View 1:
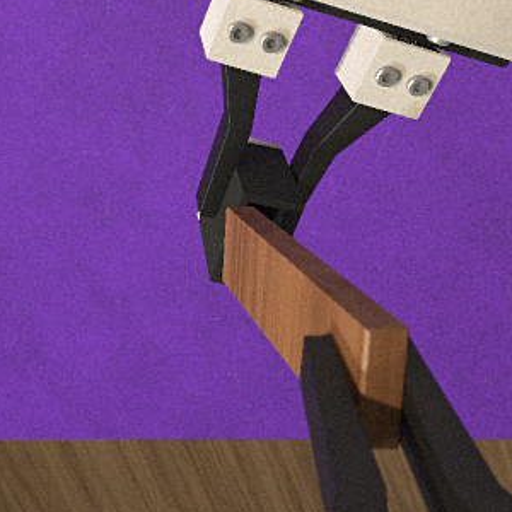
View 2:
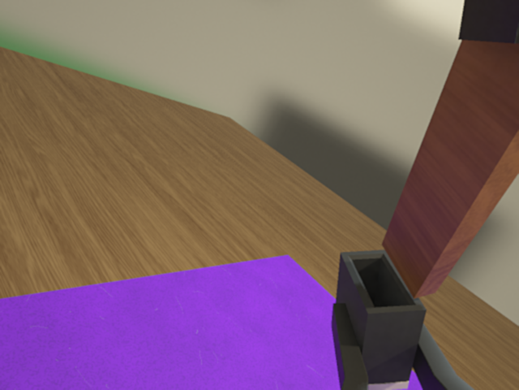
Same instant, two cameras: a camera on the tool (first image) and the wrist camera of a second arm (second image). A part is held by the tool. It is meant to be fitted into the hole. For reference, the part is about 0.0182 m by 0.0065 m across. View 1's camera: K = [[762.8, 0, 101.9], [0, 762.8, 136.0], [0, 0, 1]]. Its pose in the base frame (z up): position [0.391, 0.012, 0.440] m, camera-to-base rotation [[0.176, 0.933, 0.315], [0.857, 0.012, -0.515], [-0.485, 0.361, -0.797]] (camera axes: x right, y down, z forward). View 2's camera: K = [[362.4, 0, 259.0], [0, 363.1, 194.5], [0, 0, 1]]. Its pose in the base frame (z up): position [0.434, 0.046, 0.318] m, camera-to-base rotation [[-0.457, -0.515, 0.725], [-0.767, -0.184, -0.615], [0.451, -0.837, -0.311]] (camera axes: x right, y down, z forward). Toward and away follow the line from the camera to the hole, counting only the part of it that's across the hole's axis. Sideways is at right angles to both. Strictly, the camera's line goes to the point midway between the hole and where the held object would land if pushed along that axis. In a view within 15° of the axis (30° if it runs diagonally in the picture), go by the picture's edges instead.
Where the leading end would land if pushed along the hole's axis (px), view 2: [403, 282]

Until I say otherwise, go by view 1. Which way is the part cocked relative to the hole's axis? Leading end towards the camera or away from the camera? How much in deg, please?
17.3° away

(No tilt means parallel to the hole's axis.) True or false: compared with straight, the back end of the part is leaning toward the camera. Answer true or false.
true
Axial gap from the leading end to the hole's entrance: 5.0 mm
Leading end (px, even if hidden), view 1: [237, 243]
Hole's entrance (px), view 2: [378, 277]
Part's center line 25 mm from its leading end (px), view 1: [269, 275]
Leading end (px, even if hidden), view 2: [406, 268]
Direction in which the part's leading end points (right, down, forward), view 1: [-0.09, -0.13, 0.99]

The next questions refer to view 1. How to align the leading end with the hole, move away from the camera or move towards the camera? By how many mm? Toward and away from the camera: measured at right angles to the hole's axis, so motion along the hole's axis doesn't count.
5.4 mm away

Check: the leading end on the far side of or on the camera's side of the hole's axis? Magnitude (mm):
5.4 mm to the camera's side

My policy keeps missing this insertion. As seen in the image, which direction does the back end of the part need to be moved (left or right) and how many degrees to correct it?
Left, 11.3 degrees
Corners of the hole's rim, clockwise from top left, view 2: [351, 257], [381, 255], [410, 302], [375, 304]

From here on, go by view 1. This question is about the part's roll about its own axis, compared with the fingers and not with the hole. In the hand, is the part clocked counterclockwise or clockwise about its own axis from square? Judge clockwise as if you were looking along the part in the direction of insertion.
Clockwise
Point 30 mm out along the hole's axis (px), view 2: [393, 186]
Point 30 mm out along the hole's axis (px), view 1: [280, 326]
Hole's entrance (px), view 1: [256, 244]

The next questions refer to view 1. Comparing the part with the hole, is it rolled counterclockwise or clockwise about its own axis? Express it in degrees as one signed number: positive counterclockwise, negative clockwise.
+10.3
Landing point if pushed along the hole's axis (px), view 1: [234, 231]
